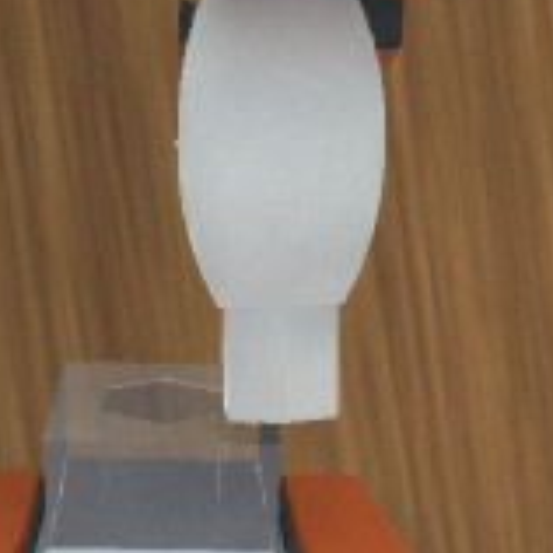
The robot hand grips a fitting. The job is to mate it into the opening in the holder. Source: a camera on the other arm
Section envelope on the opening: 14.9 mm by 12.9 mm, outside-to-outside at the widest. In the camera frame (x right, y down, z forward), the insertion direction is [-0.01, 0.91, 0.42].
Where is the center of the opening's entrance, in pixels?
x=163, y=399
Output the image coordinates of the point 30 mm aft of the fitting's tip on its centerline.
x=273, y=112
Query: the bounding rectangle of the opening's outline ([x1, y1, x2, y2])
[104, 379, 222, 421]
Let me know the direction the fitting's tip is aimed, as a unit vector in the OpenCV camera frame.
[0.04, 0.98, 0.19]
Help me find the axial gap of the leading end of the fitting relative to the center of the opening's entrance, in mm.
2 mm
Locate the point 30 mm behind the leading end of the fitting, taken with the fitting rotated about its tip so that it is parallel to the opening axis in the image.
x=298, y=110
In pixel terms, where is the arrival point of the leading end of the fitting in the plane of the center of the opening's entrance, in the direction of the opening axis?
x=278, y=434
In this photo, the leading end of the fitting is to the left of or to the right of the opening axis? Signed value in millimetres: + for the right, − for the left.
13
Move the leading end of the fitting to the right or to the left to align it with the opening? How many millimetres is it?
Left, 13 mm
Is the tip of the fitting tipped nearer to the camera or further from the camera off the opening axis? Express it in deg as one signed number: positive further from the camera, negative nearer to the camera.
-14
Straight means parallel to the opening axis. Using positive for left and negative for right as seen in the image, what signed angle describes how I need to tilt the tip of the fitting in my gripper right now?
4°
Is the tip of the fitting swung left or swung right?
It's swung right.
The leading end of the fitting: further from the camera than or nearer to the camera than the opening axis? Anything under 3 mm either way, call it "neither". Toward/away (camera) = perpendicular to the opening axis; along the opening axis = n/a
Nearer
